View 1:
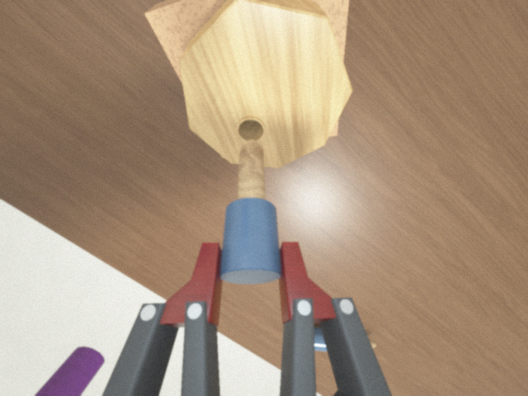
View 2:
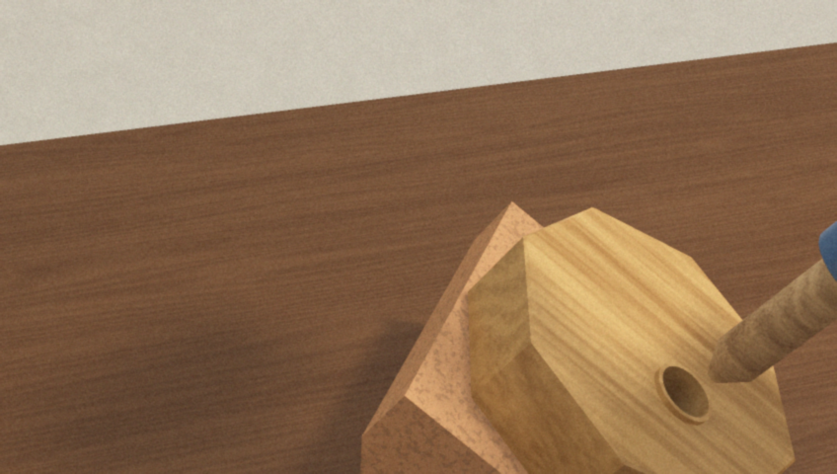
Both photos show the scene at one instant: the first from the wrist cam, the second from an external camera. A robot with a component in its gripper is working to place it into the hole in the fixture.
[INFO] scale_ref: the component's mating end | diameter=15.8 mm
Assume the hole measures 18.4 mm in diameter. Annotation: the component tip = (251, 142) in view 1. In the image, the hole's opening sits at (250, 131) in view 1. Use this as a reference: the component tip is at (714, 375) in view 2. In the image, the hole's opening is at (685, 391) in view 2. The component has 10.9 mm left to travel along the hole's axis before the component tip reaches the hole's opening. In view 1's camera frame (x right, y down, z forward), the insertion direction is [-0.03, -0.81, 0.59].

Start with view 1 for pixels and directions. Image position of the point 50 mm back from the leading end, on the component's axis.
(251, 201)
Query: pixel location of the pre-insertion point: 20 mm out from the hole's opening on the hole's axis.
(250, 149)
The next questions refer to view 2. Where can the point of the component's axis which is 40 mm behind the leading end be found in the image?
(810, 303)
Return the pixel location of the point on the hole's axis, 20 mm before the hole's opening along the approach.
(730, 356)
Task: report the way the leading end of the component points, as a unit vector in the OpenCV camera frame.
[-0.56, 0.58, 0.59]
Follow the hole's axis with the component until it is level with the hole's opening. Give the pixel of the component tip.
(690, 394)
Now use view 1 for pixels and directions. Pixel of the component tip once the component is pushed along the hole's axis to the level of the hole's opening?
(251, 132)
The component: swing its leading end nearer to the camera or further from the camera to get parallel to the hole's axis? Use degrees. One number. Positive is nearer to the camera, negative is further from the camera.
-1
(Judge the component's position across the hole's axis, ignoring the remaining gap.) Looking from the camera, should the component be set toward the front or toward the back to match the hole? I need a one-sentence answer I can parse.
It should be set toward the front.
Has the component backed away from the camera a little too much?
Yes
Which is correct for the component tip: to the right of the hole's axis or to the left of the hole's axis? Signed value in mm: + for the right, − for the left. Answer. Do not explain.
0.7
